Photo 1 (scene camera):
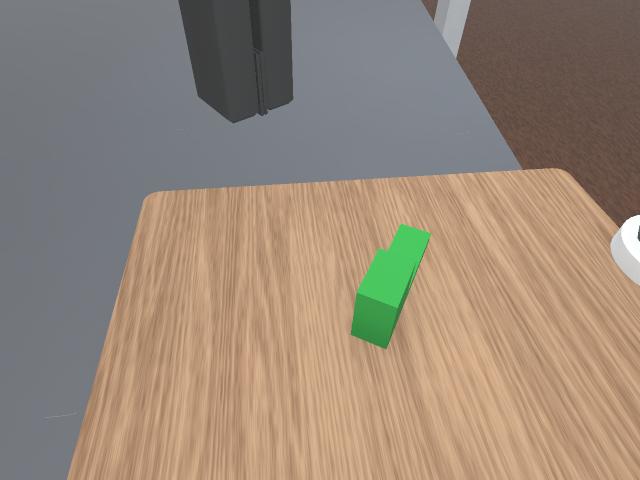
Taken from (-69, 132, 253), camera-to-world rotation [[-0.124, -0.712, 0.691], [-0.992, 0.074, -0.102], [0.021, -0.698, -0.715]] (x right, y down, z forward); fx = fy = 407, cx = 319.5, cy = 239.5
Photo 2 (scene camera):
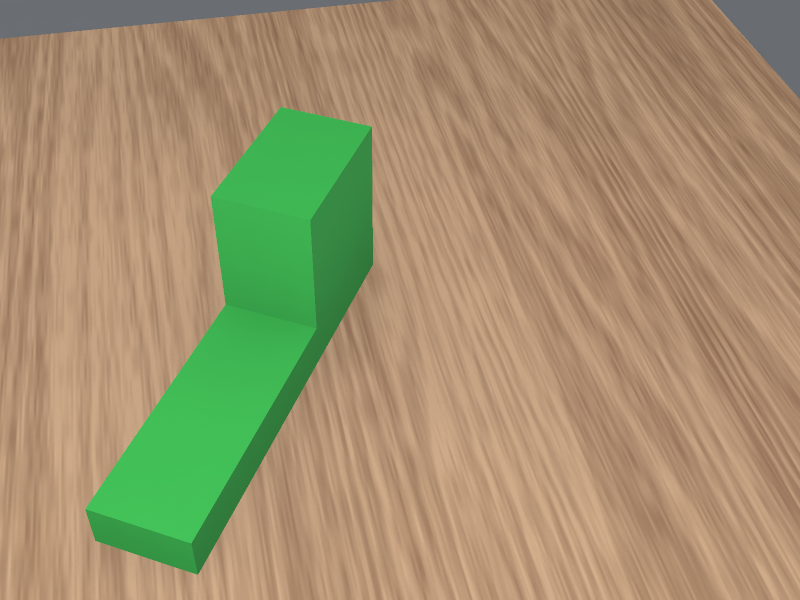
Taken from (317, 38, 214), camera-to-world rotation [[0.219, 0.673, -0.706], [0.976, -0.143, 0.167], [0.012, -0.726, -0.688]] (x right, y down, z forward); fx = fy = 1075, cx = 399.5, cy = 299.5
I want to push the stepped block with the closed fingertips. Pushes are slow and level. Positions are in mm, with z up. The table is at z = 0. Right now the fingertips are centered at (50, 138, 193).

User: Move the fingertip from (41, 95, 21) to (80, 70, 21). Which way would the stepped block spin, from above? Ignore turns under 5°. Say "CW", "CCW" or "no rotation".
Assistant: no rotation
